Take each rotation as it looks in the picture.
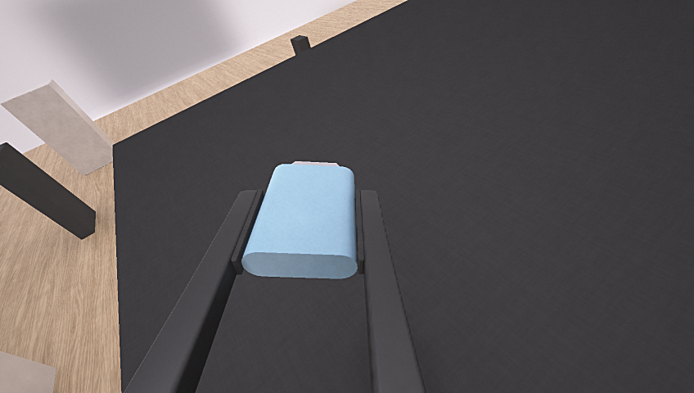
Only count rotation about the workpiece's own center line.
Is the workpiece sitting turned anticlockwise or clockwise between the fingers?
Clockwise
